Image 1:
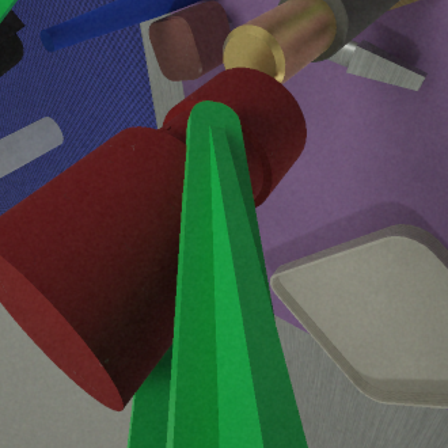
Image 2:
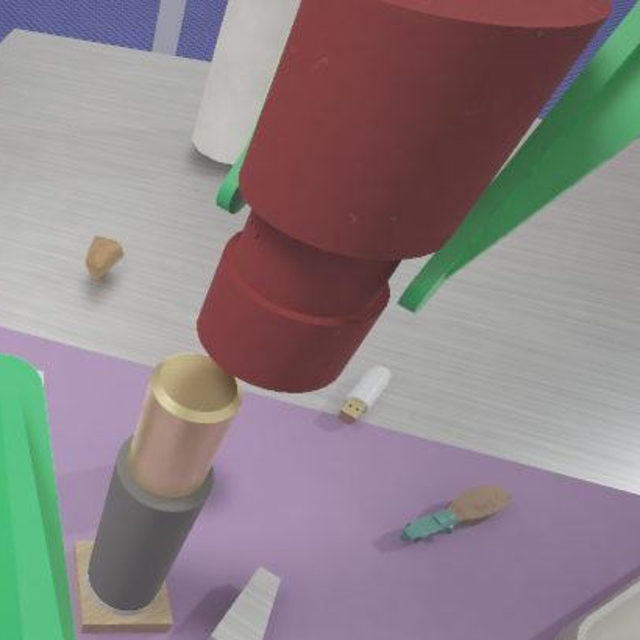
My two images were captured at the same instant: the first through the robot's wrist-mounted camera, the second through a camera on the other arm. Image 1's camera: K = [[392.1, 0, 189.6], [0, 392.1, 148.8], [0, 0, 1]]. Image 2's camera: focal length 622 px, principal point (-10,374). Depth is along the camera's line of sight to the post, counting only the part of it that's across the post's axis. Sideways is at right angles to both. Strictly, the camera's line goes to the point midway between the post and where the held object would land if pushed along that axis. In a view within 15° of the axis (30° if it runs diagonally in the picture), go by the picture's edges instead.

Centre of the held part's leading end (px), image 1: (251,121)
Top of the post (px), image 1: (248,63)
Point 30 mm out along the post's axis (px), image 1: (189,102)
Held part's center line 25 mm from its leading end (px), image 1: (205,166)
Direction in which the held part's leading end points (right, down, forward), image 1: [0.59, -0.52, 0.62]
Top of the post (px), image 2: (198,381)
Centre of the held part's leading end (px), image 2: (268,339)
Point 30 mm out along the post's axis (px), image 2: (231,296)
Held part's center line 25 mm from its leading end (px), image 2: (311,257)
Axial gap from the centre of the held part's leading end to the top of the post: 13 mm
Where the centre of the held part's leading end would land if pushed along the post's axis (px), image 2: (252,372)
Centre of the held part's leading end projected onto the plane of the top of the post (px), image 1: (272,104)
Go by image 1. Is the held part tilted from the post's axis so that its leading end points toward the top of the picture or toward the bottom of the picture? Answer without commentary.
Up
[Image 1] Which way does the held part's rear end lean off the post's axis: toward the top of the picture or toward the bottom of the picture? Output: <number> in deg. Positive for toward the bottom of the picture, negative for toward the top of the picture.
+3
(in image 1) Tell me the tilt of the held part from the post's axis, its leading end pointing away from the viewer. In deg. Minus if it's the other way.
+1
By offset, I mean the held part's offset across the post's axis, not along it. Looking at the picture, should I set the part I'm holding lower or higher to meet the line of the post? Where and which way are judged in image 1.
higher
